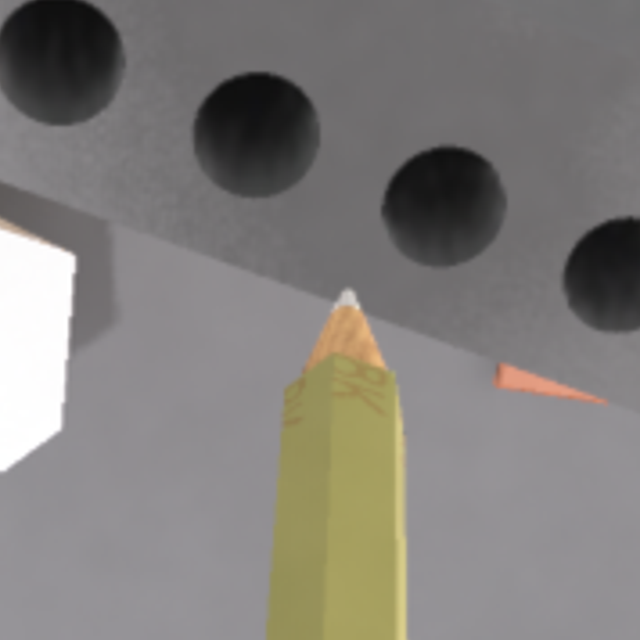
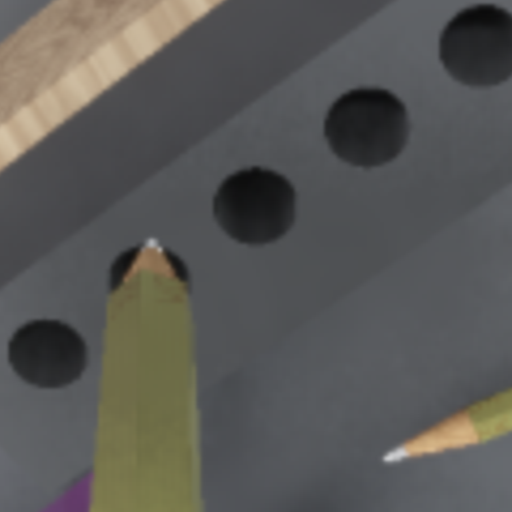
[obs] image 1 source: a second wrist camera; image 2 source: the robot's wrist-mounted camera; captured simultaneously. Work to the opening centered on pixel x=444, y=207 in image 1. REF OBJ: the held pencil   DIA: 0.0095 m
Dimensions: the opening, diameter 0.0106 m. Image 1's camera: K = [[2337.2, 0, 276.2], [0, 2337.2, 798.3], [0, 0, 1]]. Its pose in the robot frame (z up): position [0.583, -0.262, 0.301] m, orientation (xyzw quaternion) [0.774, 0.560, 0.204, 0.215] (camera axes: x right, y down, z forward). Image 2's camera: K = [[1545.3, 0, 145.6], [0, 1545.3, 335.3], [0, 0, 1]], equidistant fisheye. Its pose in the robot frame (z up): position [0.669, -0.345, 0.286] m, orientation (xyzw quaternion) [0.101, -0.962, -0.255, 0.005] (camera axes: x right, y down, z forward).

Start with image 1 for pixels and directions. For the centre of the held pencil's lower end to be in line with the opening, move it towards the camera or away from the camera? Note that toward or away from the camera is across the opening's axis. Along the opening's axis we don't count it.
towards
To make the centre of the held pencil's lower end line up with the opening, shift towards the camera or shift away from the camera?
towards
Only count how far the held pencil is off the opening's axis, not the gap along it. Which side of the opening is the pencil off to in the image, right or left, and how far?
Left, 9.8 mm
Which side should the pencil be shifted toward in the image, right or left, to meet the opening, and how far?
Right, 9.8 mm
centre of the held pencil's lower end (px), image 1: [347, 294]
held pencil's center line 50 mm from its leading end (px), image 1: [338, 608]
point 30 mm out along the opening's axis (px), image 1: [498, 351]
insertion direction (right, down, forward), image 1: [-0.08, -0.56, 0.82]
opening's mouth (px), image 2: [148, 282]
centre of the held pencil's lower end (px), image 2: [151, 242]
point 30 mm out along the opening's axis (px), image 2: [137, 407]
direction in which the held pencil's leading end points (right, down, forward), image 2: [0.01, -0.39, 0.92]
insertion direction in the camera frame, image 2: [0.04, -0.49, 0.87]
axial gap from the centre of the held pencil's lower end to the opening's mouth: 0.86 cm
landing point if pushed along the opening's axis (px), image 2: [154, 212]
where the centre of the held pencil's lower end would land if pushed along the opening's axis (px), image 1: [337, 256]
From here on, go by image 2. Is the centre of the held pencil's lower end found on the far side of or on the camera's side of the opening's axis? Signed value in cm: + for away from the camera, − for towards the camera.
-0.99
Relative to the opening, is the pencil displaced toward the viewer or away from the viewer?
Toward the viewer
